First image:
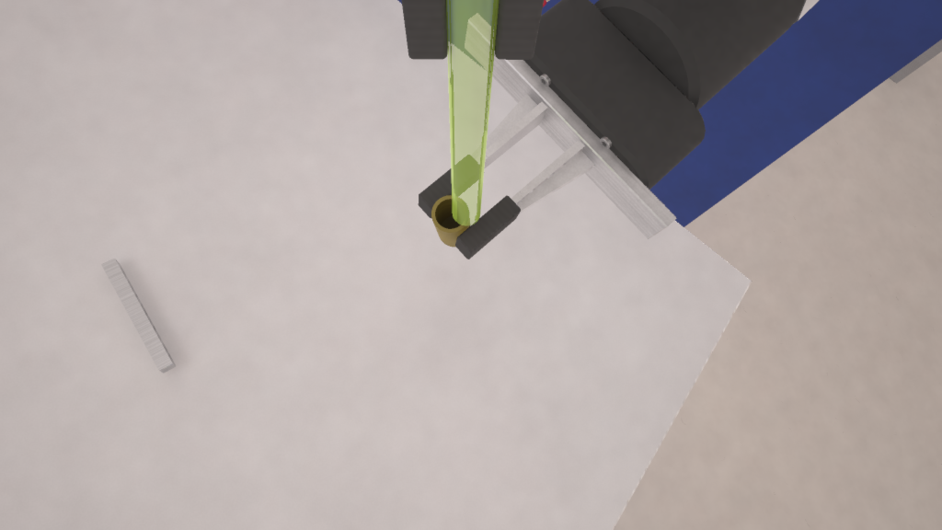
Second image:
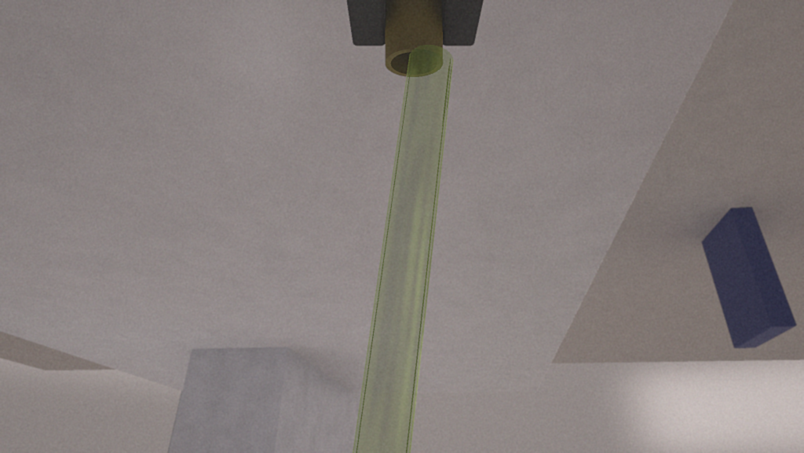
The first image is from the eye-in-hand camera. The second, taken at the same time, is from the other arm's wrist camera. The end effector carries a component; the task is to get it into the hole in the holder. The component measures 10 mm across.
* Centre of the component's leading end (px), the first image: (466, 212)
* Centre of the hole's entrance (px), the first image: (450, 213)
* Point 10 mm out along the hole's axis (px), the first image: (448, 207)
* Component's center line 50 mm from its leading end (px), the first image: (468, 138)
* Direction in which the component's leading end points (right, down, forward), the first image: [-0.02, 0.31, 0.95]
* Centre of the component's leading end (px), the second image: (431, 59)
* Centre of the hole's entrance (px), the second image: (414, 63)
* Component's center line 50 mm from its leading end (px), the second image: (403, 276)
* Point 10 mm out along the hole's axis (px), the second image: (414, 104)
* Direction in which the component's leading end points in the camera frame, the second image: [0.12, -0.94, 0.31]
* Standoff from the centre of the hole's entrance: 0.13 cm
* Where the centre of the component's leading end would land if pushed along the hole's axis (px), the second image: (431, 54)
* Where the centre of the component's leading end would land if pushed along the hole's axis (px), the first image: (466, 213)
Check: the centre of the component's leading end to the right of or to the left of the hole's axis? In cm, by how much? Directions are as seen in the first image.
Right, 0.57 cm
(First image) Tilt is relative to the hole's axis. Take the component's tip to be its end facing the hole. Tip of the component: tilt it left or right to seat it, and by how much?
Right by 2°
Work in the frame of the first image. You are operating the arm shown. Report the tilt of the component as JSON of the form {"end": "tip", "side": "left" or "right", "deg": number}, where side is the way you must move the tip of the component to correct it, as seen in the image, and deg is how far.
{"end": "tip", "side": "right", "deg": 2}
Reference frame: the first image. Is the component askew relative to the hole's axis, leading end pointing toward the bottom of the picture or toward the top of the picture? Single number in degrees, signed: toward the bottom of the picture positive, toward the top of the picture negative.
11
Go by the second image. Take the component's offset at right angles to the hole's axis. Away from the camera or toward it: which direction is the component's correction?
Away from the camera.
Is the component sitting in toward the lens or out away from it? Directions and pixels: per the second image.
in
